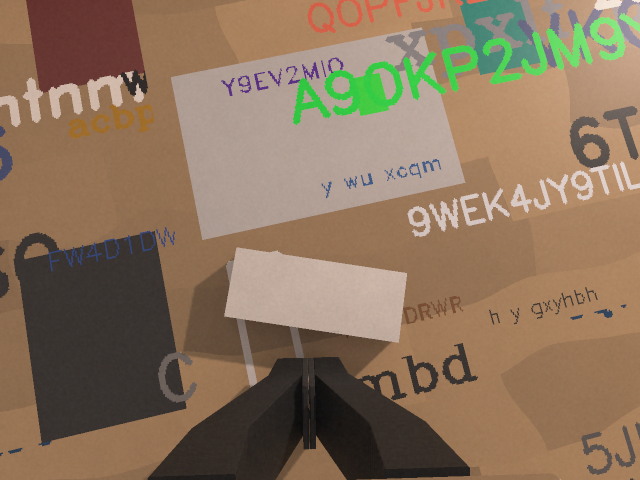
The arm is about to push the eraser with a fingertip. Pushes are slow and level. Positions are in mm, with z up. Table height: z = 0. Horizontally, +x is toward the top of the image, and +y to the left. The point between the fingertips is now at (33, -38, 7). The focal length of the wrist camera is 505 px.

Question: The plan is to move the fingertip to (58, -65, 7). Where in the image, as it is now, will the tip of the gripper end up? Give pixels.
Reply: (387, 312)

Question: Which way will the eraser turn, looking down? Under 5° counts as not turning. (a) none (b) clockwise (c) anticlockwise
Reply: c
